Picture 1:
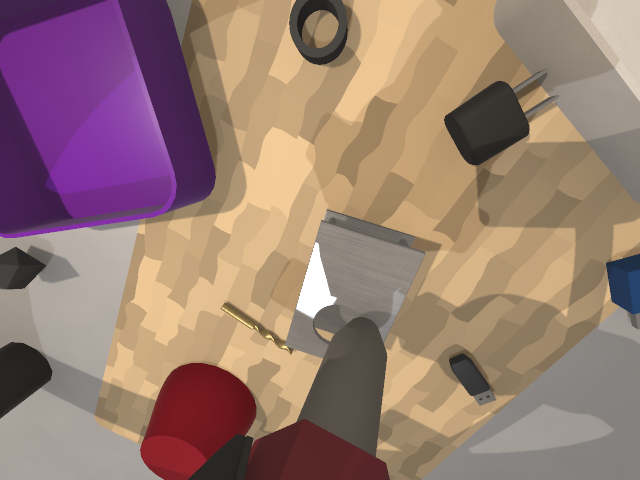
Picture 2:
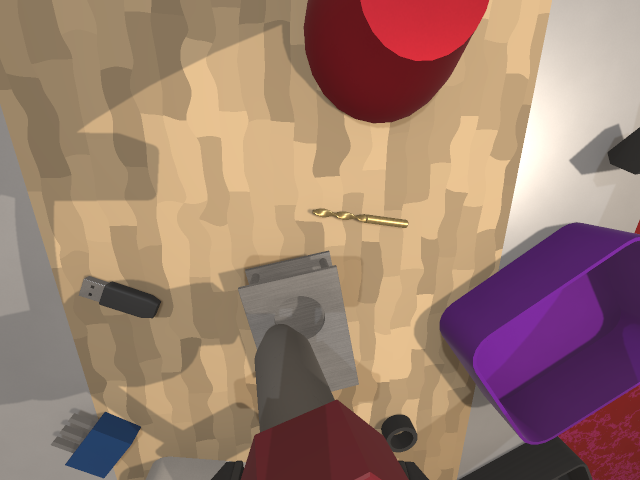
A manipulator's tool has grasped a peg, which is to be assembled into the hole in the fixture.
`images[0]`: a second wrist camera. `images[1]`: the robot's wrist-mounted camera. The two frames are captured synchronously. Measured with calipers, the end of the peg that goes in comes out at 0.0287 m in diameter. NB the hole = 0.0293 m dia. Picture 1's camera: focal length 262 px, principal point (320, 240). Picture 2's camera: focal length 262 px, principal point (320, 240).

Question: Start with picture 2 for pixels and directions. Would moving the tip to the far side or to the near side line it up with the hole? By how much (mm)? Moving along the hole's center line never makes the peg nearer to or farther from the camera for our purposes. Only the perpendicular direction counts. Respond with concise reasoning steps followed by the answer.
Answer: Picture 2: tip at (279, 338), hole at (300, 319)
Picture 1: tip at (363, 330), hole at (337, 326)
Let g be the gap along the axis, d the offset away from picture 2's camera, and s the offset to the right in picture 2
s ≈ -11.9 mm
In picture 2 it looks 9.1 mm out along the axis: 0.54 g + 0.84 d + 0.06 s = 9.1
In picture 1 it looks 0.4 mm out along the axis: 0.61 g - 0.73 d - 0.32 s = 0.4
Solving: g = 4.7 mm, d = 8.6 mm
Final answer: near side, 8.6 mm

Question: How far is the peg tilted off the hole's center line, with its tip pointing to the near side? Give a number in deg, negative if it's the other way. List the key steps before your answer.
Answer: If it were straight, the peg would be seen about 36° from end-on
It's seen about 32° from end-on
Its back end leans 36 - 32 = 4° to the near side, so its tip points to the far side
Final answer: -4

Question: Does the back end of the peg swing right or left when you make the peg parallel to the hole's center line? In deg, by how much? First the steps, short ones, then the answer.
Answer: Tip at (279, 338)
50 mm back along its center line: (297, 408)
If it were straight, that would be at (275, 421)
The difference has a component of 21.8 px right
At about 2.65 px/mm, that's 21.8 / 2.65 = 8.2 mm
Its back end leans asin(8.2 / 50) = 9° that way, so its tip points left
Final answer: left, 9°

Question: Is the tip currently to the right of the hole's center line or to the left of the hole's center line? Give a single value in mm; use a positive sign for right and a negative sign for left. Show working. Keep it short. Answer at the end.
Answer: Tip at (279, 338), hole at (300, 319)
Gap along the axis ≈ 4.7 mm
Pushed straight in, it lands at (279, 333)
Its miss has a component of 20.7 px left
Scale that way ≈ 1.74 px/mm
Offset = 20.7 / 1.74 = 11.9 mm
Final answer: -11.9
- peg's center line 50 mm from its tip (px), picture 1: (341, 411)
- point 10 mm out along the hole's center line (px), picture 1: (336, 337)
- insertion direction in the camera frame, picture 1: [0.13, -0.33, 0.94]
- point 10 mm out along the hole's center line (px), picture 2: (300, 329)
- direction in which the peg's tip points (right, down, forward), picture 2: [-0.28, -0.19, 0.94]
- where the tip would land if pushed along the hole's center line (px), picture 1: (363, 325)
